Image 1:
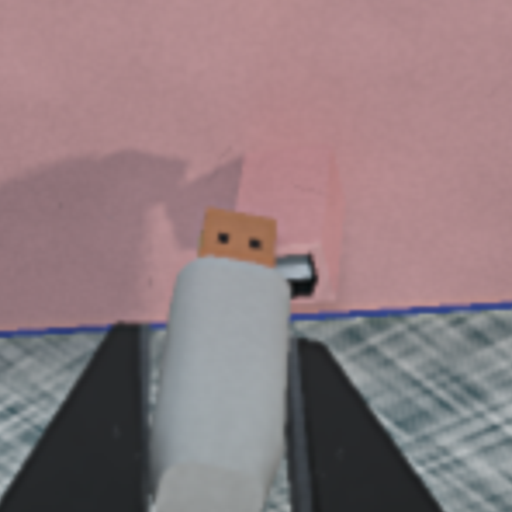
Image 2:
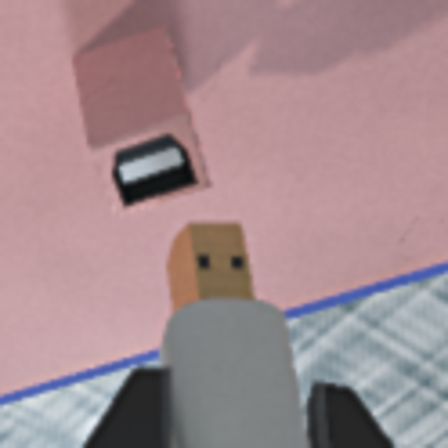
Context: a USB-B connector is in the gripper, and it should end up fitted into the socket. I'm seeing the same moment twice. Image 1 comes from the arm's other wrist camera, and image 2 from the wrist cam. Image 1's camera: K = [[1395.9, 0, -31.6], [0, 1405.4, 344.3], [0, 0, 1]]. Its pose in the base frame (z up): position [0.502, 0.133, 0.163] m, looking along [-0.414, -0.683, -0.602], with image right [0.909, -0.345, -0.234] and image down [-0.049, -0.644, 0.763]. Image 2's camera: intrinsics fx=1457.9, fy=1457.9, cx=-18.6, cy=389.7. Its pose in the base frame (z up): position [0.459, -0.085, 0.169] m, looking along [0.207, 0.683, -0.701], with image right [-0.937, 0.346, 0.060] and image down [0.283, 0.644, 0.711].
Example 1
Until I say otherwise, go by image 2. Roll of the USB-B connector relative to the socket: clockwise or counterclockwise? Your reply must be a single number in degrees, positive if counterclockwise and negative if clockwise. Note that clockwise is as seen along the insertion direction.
-23
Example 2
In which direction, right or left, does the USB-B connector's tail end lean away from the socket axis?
Left
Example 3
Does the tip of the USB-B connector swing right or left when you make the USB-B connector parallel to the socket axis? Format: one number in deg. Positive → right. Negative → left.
-5
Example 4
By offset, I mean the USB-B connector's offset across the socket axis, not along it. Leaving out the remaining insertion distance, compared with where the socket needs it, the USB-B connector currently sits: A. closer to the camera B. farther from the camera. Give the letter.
B
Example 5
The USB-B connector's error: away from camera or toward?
Away from the camera.
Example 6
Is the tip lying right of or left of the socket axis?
Right
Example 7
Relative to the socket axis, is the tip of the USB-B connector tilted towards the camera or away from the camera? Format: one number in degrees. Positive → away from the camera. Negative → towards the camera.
-10
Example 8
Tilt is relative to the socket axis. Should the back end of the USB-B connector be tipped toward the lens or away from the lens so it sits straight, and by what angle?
Toward the lens, 10°
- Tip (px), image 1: (235, 237)
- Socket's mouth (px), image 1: (282, 277)
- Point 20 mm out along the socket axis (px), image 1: (264, 410)
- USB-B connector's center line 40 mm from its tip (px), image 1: (210, 487)
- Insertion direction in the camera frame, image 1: [0.23, -0.76, 0.60]
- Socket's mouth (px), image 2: (151, 169)
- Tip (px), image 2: (208, 242)
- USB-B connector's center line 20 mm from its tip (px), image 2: (230, 397)
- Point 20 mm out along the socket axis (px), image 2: (181, 296)
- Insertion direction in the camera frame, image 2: [-0.06, -0.71, 0.70]
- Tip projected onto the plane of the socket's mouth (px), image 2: (204, 227)
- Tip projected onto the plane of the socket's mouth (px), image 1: (238, 221)
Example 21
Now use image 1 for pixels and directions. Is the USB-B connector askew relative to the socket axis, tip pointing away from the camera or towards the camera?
Away
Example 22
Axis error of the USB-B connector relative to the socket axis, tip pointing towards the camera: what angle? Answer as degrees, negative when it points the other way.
-11
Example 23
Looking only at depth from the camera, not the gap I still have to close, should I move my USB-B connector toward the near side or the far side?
Toward the far side.
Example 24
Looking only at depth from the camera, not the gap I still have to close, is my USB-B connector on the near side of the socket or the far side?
It's on the near side.
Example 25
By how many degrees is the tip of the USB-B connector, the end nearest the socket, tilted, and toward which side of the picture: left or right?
2° to the left
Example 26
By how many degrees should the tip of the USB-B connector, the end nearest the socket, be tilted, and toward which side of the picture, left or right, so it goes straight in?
2° to the right
